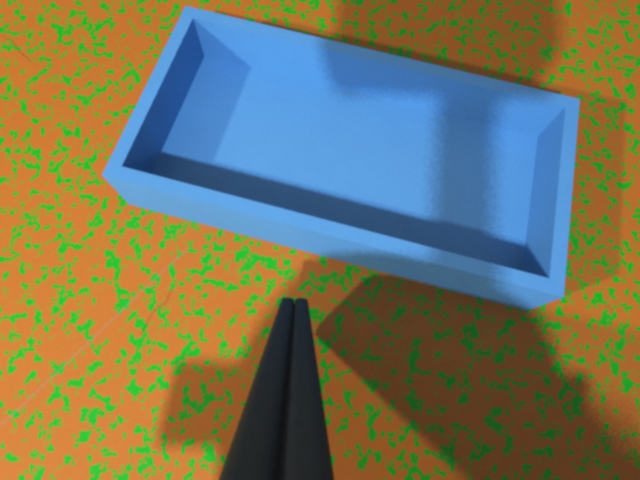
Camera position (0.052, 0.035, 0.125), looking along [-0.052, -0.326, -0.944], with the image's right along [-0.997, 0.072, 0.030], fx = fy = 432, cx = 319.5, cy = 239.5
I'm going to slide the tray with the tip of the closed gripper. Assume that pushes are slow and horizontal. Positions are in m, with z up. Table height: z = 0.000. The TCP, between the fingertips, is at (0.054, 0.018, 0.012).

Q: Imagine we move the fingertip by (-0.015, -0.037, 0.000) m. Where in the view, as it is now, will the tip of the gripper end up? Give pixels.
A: (338, 187)

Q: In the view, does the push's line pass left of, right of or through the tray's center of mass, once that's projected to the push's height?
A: Through it

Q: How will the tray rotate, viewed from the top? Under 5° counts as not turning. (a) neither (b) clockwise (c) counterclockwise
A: a
